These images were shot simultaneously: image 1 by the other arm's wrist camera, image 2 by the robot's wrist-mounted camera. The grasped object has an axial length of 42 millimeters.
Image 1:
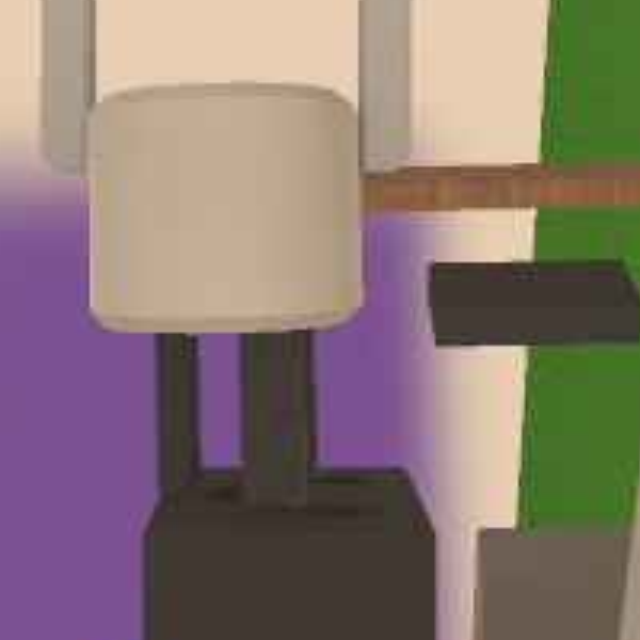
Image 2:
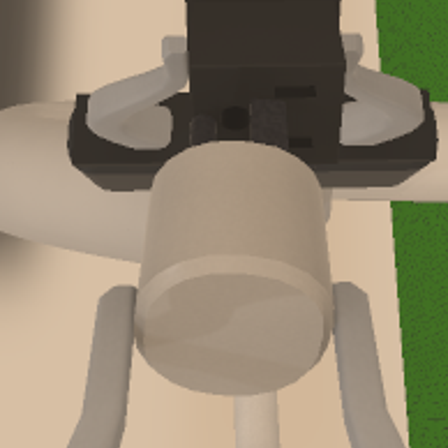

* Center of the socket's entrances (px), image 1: (289, 494)
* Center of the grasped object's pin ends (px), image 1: (234, 493)
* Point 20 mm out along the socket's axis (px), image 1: (289, 305)
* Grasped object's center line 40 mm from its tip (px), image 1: (226, 115)
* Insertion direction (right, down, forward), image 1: [0.00, 1.00, -0.04]
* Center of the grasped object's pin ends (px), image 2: (235, 124)
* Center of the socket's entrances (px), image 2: (267, 118)
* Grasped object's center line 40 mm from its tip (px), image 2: (233, 327)
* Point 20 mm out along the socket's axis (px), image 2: (273, 207)
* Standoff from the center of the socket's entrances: 0.4 mm
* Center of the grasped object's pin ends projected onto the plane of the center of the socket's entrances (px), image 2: (235, 123)
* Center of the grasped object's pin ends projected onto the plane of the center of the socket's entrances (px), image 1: (234, 497)

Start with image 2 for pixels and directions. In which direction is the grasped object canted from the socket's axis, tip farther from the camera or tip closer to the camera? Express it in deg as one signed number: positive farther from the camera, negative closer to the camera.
1

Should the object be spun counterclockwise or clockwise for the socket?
Counterclockwise

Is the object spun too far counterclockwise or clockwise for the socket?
Clockwise

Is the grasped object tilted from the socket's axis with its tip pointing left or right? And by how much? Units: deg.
Right, 1°

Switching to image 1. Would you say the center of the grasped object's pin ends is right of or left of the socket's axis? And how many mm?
Left, 5.9 mm

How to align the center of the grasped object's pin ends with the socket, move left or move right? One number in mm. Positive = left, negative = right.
-5.9
